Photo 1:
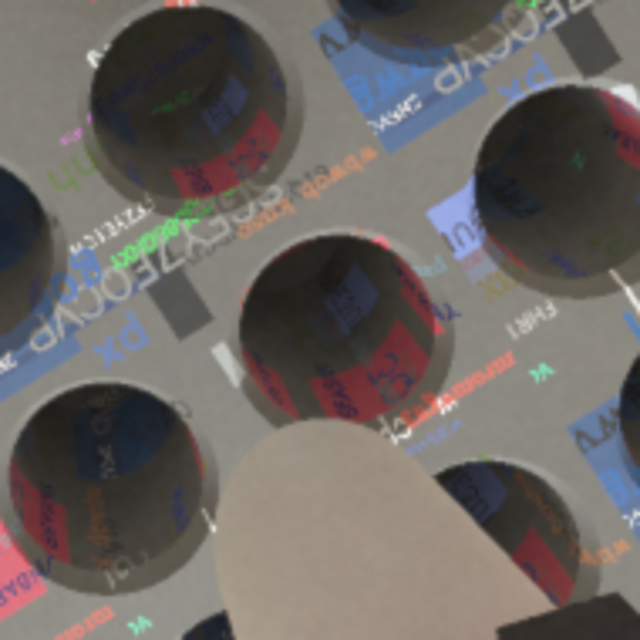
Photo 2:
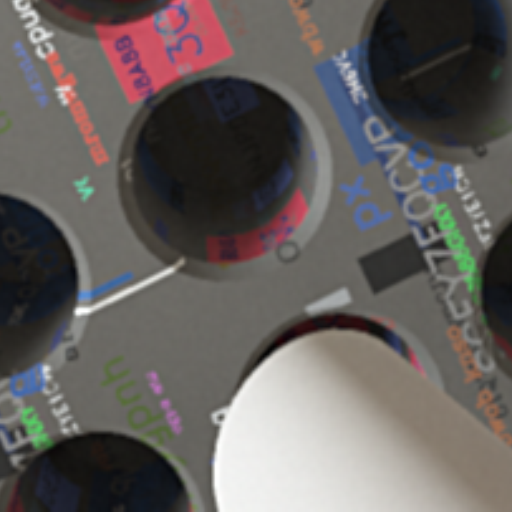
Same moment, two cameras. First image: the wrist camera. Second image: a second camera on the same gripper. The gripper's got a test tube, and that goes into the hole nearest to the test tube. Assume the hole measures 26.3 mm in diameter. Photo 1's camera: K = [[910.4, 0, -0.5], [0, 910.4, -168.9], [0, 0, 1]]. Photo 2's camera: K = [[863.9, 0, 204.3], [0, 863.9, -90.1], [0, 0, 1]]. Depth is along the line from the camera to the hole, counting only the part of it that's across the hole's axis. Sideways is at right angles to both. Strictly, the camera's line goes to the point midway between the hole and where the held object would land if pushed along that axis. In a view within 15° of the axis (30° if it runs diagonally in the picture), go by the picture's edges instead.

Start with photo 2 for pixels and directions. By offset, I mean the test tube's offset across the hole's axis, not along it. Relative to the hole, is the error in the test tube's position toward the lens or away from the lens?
Toward the lens
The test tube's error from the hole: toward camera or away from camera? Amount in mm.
Toward camera, 12 mm.
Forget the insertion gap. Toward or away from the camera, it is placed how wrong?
Too much toward the camera
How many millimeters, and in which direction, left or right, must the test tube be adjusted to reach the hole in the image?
3 mm, right
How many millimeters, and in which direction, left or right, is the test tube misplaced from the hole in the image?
3 mm, left
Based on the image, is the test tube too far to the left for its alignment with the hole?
Yes
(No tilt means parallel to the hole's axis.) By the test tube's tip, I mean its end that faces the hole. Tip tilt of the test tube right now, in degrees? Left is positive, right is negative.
+17.5°
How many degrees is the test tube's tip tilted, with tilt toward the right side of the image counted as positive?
-17.5°
